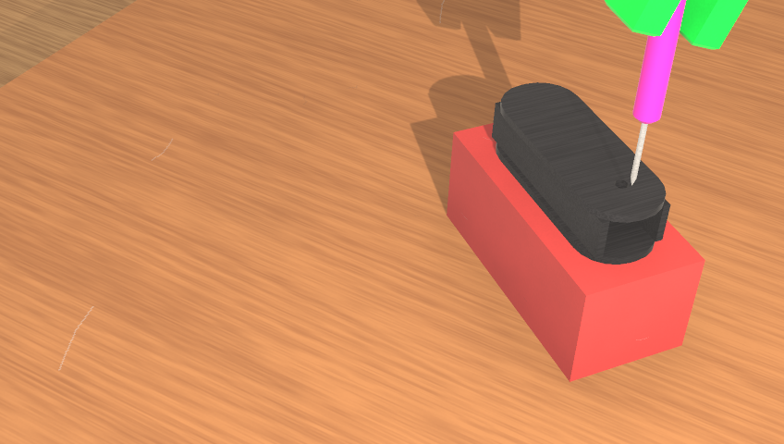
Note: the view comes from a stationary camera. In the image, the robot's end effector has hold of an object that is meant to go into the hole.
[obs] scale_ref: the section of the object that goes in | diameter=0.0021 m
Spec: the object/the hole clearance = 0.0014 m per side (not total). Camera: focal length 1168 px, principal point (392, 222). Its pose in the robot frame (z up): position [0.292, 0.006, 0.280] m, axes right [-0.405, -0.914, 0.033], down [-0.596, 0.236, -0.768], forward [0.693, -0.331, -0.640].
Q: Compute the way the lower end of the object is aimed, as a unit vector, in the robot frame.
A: [0.00, 0.00, -1.00]

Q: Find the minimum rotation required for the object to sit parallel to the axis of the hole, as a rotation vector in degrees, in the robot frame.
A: [0, 0, 0]

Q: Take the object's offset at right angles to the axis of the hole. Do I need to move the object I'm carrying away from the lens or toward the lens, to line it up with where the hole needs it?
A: I need to move it away from the lens.

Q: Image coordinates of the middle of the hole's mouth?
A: (621, 184)

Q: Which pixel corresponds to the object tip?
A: (631, 185)

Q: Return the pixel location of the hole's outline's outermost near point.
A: (620, 188)

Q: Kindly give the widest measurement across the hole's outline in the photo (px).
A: 14 px

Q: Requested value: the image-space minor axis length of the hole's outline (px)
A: 8 px

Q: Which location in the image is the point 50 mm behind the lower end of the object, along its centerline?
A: (657, 64)

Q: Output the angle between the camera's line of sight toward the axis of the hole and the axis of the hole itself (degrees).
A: 53°

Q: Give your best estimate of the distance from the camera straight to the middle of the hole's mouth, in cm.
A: 42.9 cm

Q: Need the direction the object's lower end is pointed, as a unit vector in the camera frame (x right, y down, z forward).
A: [-0.03, 0.77, 0.64]

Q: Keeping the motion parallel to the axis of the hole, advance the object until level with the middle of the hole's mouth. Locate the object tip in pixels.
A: (630, 193)
